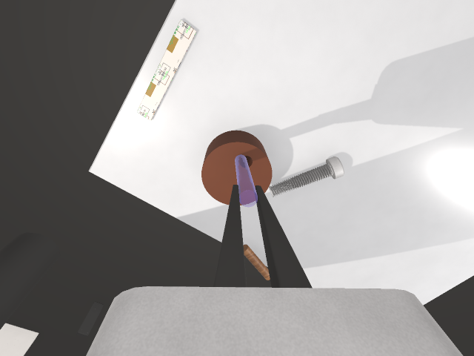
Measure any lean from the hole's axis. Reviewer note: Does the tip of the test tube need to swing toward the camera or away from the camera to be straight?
The tip needs to swing 7° toward the camera.

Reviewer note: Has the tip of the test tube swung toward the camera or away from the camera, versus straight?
The tip has swung 7° away from the camera.

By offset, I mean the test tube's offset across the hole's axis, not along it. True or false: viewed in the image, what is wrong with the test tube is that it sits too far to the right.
False

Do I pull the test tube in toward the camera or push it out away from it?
Push it out away from the camera, 4.4 mm.
